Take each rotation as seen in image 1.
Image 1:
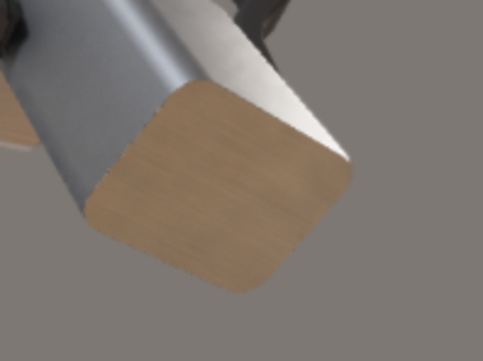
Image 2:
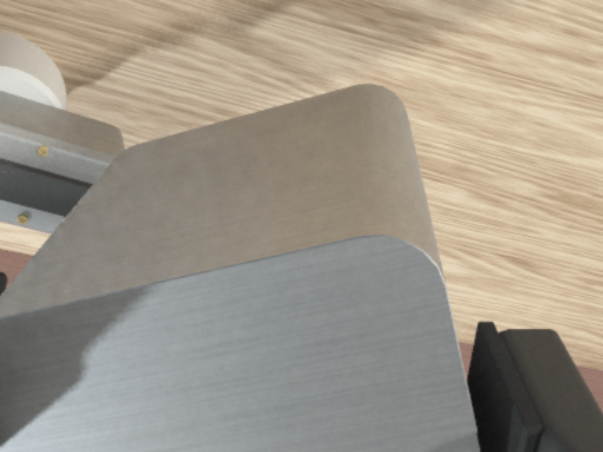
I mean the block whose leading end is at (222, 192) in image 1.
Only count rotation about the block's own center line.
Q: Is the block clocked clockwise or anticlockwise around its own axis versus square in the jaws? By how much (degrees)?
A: 17° clockwise
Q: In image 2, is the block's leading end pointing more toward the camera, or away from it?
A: Away
